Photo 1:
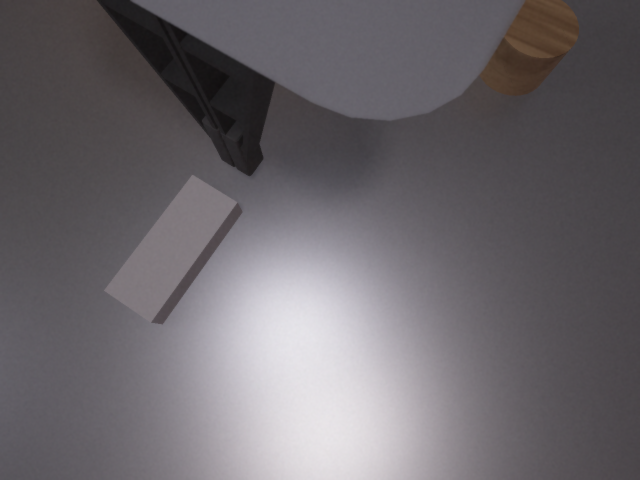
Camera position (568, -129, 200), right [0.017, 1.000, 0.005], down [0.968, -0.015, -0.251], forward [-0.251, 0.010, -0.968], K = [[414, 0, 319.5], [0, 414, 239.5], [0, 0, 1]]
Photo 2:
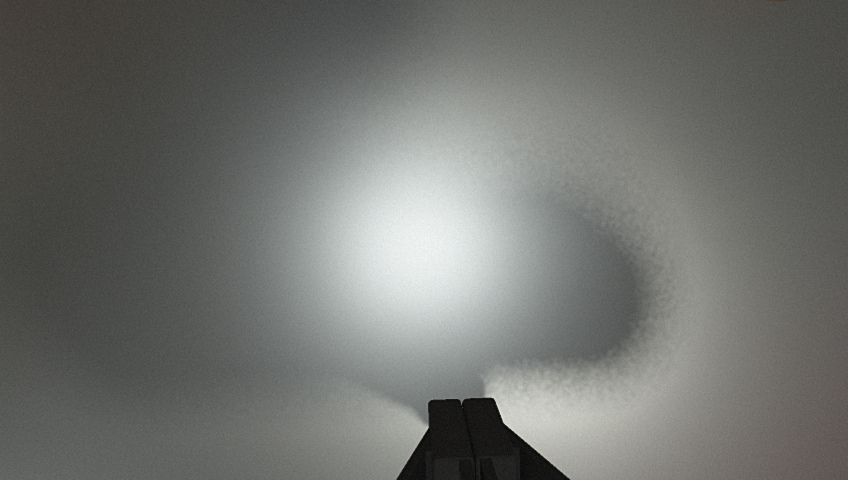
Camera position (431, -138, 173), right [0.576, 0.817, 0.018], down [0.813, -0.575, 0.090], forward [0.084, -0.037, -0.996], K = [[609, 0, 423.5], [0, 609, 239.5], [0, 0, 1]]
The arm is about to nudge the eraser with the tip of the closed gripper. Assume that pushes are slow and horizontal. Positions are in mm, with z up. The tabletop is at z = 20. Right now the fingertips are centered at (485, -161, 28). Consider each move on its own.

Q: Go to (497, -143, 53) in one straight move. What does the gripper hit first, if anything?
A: Nothing

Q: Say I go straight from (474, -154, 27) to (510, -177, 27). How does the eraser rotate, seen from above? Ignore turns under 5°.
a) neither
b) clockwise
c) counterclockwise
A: a

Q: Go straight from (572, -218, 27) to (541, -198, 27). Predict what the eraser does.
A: It slides along with almost no turn.

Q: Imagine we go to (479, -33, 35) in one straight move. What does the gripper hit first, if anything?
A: Nothing

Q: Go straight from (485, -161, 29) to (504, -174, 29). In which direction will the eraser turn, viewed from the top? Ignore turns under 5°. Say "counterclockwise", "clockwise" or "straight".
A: straight

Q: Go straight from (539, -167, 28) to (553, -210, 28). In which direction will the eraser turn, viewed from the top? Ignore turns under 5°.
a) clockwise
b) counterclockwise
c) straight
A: a

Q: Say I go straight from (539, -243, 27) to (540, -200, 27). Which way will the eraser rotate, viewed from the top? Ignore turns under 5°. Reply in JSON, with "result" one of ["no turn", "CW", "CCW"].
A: {"result": "CCW"}
